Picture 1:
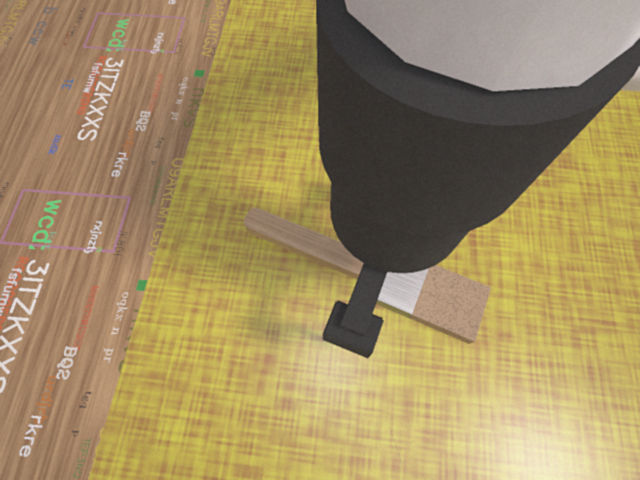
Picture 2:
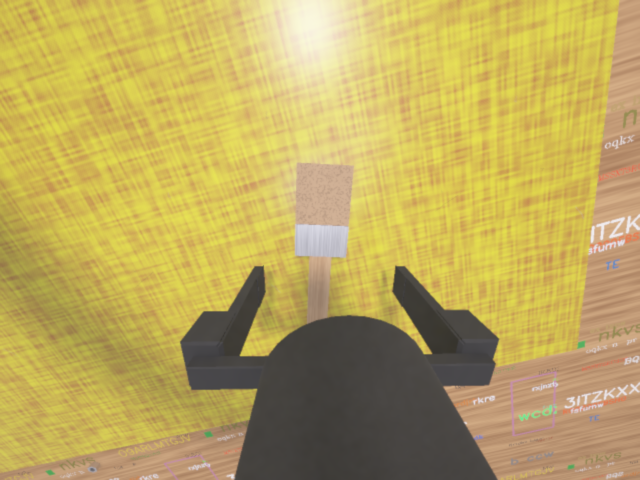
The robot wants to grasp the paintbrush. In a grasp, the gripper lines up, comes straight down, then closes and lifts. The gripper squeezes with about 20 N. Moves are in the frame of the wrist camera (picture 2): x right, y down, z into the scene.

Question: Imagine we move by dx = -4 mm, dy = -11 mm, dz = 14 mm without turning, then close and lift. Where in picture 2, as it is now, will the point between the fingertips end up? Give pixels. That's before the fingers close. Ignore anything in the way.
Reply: (323, 261)

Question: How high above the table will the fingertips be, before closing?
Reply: 16 mm

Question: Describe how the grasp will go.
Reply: The fingers miss it, and close on air.

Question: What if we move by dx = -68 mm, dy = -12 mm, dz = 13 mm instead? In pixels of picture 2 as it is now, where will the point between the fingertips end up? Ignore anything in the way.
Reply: (243, 260)

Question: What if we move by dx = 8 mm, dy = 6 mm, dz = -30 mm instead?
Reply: (344, 297)

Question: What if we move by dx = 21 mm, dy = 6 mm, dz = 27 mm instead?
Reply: (353, 280)

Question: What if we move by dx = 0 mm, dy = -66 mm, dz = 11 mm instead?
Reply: (329, 192)

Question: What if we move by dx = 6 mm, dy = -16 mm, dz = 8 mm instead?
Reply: (336, 256)

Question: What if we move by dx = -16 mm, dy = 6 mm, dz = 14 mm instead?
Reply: (308, 283)

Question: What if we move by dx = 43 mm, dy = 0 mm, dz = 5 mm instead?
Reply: (386, 277)
